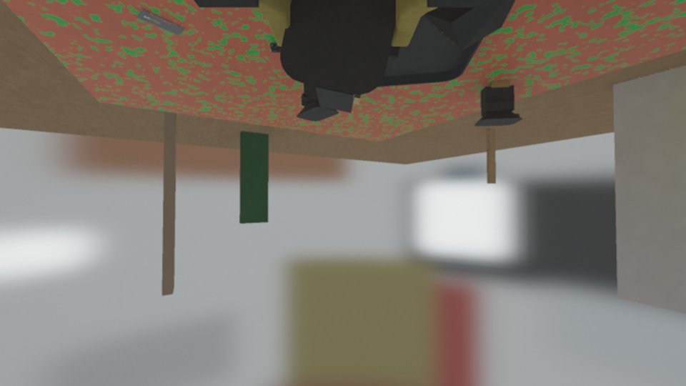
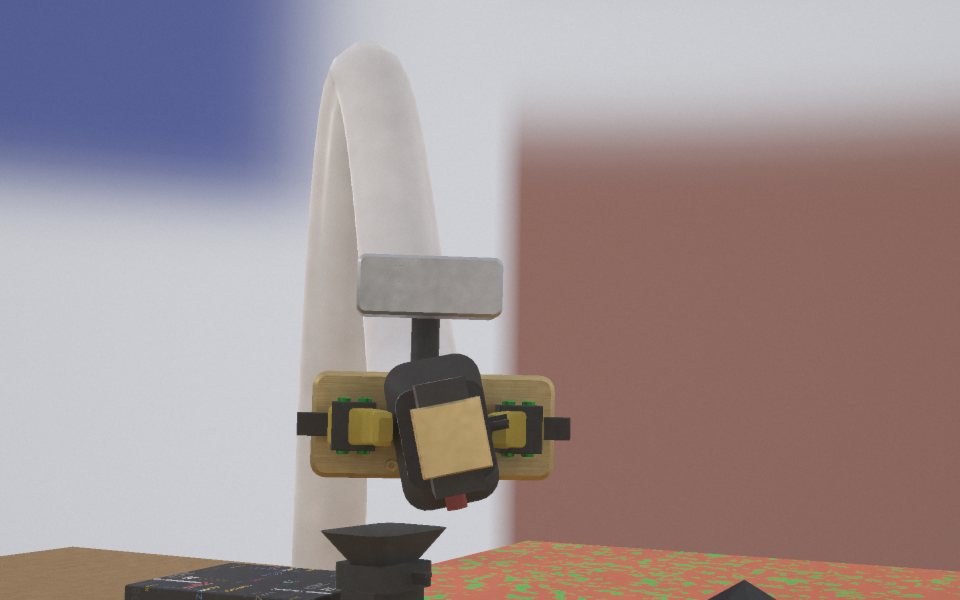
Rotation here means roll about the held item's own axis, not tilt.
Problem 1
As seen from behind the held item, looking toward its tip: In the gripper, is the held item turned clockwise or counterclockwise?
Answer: clockwise
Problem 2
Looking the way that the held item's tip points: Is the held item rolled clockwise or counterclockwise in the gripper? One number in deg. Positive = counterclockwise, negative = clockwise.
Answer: -12
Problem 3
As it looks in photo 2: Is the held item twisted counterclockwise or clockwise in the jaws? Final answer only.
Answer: counterclockwise
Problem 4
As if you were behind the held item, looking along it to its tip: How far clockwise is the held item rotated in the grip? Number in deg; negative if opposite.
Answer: 12
